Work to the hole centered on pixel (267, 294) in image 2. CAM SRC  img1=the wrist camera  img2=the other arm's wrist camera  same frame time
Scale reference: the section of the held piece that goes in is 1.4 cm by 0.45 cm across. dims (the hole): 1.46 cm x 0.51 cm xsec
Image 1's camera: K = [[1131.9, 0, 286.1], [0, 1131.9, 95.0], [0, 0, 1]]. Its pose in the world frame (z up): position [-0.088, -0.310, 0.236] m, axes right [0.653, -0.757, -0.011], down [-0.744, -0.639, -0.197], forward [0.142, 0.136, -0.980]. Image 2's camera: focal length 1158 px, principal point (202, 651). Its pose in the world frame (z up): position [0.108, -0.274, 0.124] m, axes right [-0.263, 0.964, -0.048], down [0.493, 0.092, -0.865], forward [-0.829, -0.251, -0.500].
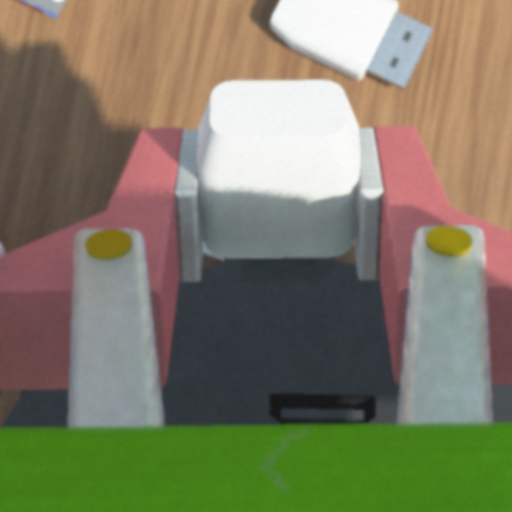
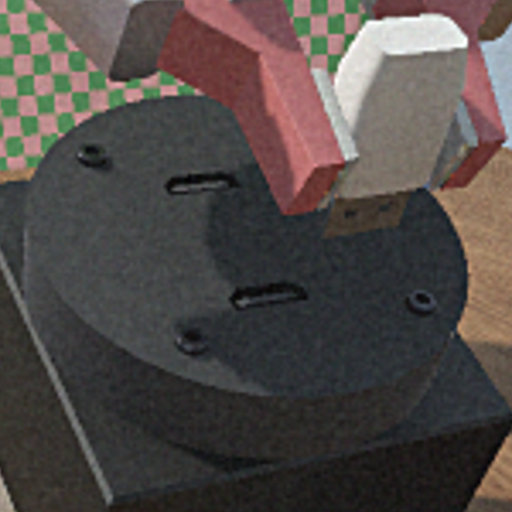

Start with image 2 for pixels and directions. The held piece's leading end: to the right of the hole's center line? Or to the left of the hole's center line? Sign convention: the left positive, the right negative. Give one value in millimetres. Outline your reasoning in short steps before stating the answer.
Tip at (353, 224), hole at (267, 294)
Gap along the axis ≈ 21.3 mm
Pushed straight in, it lands at (320, 326)
Its miss has a component of 59.3 px to the right
Scale that way ≈ 5.72 px/mm
Offset = 59.3 / 5.72 = 10.4 mm
Final answer: -10.4
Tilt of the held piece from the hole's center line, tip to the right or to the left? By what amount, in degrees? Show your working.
Tip at (353, 224)
30 mm back along its center line: (414, 41)
If it were straight, that would be at (414, 41)
The difference has a component of 0.0 px to the right
At about 7.3 px/mm, that's 0.0 / 7.3 = 0.0 mm
Its tail end leans asin(0.0 / 30) = 0° that way
Final answer: 0°
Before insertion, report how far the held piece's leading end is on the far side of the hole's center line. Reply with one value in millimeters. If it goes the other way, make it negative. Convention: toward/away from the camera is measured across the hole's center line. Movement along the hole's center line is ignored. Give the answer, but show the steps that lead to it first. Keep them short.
Image 2: tip at (353, 224), hole at (267, 294)
Image 1: tip at (279, 267), hole at (322, 411)
Let g be the gap along the axis, d the offset away from image 2's camera, and s the offset to the right in image 2
s ≈ 10.4 mm
In image 2 it looks 13.8 mm out along the axis: 0.77 g + 0.63 d - 0.02 s = 13.8
In image 1 it looks 17.4 mm out along the axis: 0.44 g - 0.75 d + 0.5 s = 17.4
Solving: g = 21.3 mm, d = -3.8 mm
Final answer: -3.8
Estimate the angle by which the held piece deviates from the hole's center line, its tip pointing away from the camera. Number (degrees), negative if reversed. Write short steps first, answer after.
Tip at (353, 224)
30 mm back along its center line: (414, 41)
If it were straight, that would be at (414, 41)
The difference has a component of 0.0 px further from the camera
At about 3.86 px/mm, that's 0.0 / 3.86 = 0.0 mm
Its tail end leans asin(0.0 / 30) = 0° that way
Final answer: 0
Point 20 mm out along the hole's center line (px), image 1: (326, 337)
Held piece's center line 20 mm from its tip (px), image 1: (278, 171)
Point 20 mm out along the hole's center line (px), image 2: (293, 197)
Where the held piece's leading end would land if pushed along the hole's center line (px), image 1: (279, 349)
